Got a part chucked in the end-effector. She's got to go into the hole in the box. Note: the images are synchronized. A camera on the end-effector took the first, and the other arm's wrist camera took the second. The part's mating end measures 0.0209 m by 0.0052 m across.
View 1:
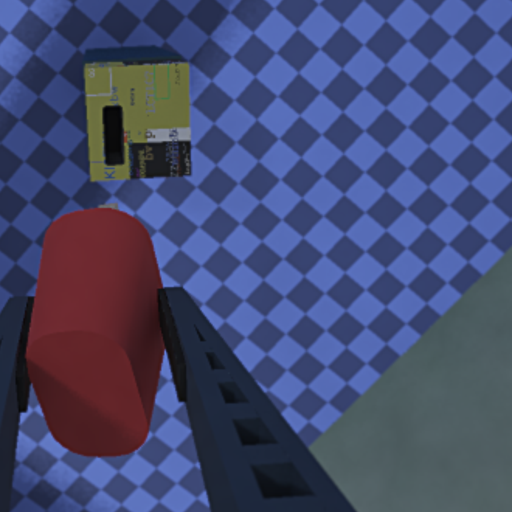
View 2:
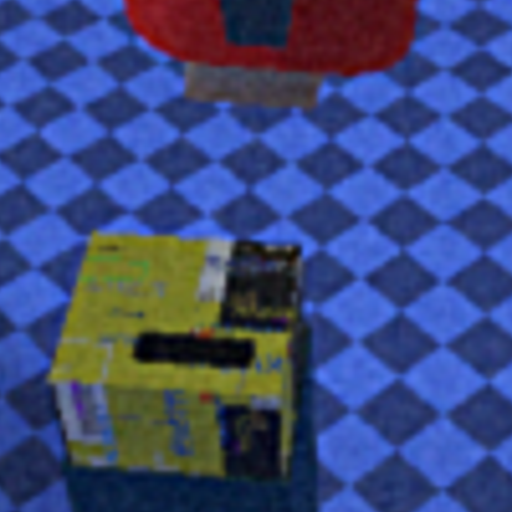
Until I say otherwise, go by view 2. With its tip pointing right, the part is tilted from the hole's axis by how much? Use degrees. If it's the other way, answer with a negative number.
-11
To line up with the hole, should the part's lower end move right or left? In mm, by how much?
left, 13.7 mm
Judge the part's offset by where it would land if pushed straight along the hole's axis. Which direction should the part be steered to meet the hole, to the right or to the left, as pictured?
It should be steered to the left.
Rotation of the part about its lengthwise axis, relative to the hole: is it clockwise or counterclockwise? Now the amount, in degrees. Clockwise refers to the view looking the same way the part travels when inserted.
counterclockwise, 10°
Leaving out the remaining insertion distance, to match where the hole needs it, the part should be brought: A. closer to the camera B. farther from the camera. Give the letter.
B
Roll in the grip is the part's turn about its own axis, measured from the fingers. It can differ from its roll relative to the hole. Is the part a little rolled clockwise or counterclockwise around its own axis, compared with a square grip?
counterclockwise
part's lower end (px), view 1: [116, 234]
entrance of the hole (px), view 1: [113, 135]
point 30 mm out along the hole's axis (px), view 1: [116, 153]
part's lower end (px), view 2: [249, 92]
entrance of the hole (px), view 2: [194, 349]
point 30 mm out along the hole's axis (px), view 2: [180, 241]
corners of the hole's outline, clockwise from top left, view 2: [139, 331], [255, 339], [250, 368], [131, 360]
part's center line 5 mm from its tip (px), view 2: [253, 72]
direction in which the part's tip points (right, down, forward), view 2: [-0.16, 0.57, 0.80]
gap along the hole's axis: 67.1 mm
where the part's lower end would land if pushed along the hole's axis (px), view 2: [267, 363]
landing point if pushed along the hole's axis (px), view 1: [109, 172]
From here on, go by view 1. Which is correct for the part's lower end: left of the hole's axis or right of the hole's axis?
left
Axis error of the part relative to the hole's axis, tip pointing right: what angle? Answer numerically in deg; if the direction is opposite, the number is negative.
8
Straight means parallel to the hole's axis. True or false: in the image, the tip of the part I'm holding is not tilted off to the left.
True
